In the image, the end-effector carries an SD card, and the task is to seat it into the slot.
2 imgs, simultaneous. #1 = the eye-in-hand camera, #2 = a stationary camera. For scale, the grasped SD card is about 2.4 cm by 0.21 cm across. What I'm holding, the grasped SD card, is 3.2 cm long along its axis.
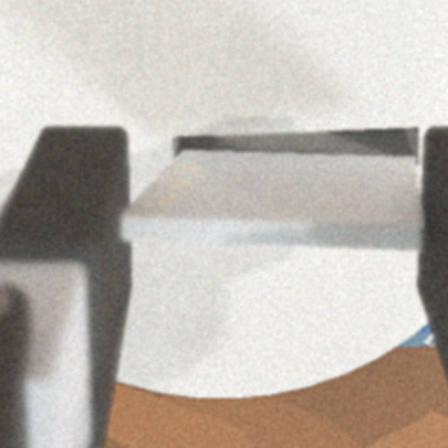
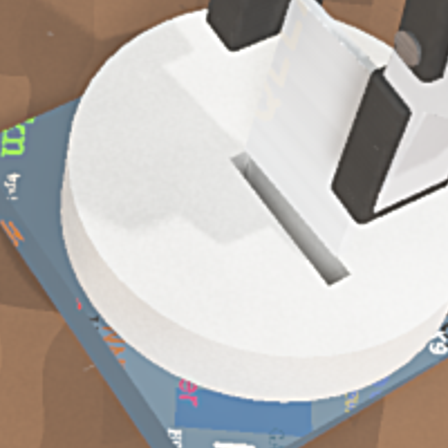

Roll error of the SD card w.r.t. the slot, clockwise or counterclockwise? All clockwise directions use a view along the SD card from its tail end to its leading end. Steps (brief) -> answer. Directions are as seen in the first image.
Across its leading end, its midline runs from [183, 160] to [415, 167]
Matched to the slot, that would run from [183, 164] to [415, 162]
So it's rolled about 2° clockwise
Answer: Clockwise
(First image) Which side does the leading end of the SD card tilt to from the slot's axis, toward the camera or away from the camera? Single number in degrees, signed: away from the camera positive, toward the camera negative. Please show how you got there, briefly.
Leading end at [298, 163]
30 mm back along its center line: [271, 227]
If it were straight, that would be at [317, 284]
The difference has a component of 59.9 px toward the camera
At about 11.42 px/mm, that's 59.9 / 11.42 = 5.2 mm
Its tail end leans asin(5.2 / 30) = 10° that way, so its leading end points away from the camera
Answer: 10
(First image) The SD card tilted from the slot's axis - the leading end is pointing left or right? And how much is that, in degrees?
Right, 6 deg
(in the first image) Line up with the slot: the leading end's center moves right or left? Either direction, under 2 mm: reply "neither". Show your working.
Leading end at [298, 163], slot at [296, 150]
Gap along the axis ≈ 4.2 mm
Pushed straight in, it lands at [296, 150]
Its miss has a component of 0.0 px left
Scale that way ≈ 9.39 px/mm
Offset = 0.0 / 9.39 = 0.0 mm
Answer: neither
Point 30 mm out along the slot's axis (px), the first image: [314, 263]
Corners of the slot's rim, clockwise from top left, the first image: [171, 136], [419, 126], [419, 165], [173, 175]
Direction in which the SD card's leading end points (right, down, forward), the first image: [0.13, -0.13, 0.98]
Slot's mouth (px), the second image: [289, 215]
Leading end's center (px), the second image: [294, 200]
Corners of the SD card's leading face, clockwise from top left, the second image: [244, 150], [254, 146], [346, 253], [335, 258]
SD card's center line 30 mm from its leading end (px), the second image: [345, 53]
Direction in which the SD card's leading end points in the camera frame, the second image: [-0.17, 0.74, 0.65]
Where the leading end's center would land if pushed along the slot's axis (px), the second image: [289, 215]
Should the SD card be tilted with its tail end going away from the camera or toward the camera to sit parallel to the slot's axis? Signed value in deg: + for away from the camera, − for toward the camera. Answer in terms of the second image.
-12
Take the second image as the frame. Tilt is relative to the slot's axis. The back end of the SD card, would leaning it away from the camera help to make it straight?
No
